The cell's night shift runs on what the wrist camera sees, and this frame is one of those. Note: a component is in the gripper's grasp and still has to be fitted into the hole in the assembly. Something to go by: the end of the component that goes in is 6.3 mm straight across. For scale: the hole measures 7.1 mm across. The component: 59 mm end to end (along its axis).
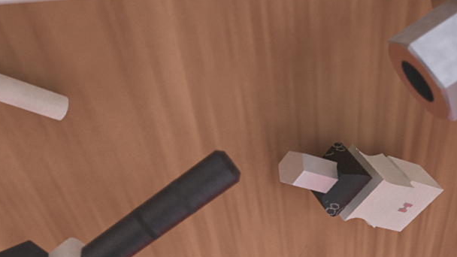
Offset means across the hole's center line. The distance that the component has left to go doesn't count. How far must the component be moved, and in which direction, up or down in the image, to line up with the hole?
5 mm down
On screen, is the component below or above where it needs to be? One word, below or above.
above
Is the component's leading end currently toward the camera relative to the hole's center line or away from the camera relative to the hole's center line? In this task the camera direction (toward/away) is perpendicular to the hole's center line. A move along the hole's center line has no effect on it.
Away
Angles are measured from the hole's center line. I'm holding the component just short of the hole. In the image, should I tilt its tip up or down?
Down
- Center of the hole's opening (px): (417, 81)
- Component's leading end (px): (232, 162)
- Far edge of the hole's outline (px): (411, 84)
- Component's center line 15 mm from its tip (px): (157, 215)
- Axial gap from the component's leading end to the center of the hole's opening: 27 mm
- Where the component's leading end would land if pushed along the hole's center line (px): (392, 56)
